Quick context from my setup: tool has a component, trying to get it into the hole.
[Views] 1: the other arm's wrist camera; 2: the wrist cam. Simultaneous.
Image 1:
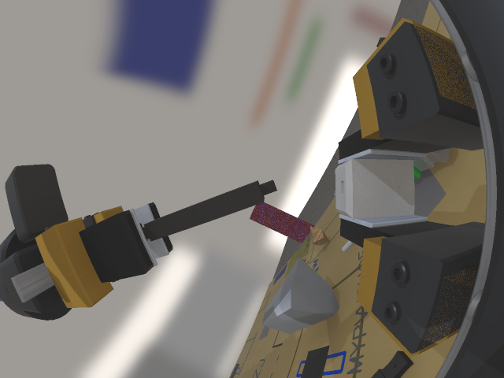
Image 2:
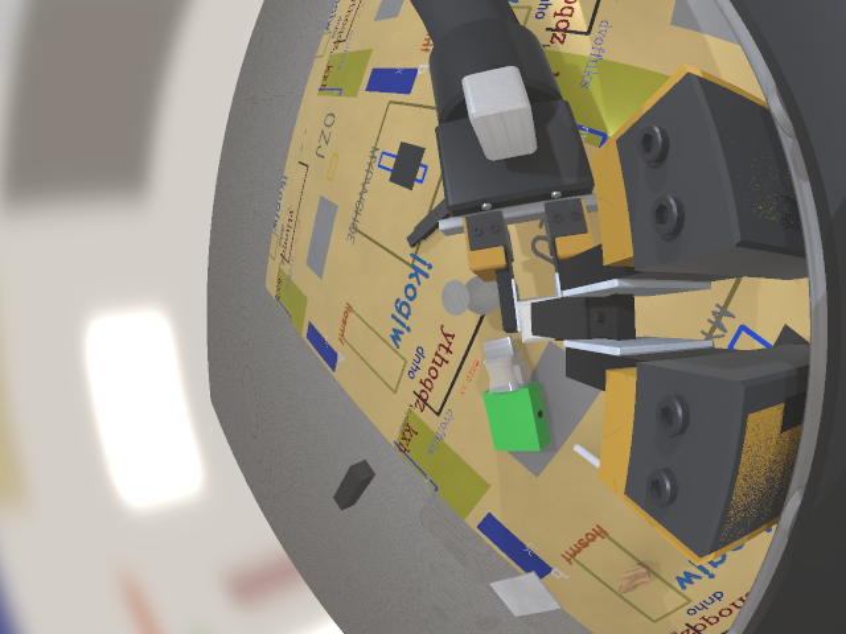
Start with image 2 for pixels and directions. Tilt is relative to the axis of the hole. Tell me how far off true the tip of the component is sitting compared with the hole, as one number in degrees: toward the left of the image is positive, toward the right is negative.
18.4°
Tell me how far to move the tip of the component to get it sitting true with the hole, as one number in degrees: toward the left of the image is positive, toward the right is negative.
-18.4°
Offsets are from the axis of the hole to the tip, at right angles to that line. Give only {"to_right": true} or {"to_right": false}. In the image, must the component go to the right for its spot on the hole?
{"to_right": true}
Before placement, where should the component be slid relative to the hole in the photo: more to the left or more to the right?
It should be slid more to the right.
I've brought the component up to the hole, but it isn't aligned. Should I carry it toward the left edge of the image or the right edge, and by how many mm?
The right edge, 1.1 mm
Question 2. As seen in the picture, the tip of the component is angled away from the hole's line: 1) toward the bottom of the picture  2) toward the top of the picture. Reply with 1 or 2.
1
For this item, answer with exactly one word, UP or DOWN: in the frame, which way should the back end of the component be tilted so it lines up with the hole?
DOWN
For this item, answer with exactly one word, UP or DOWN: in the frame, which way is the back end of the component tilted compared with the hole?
UP
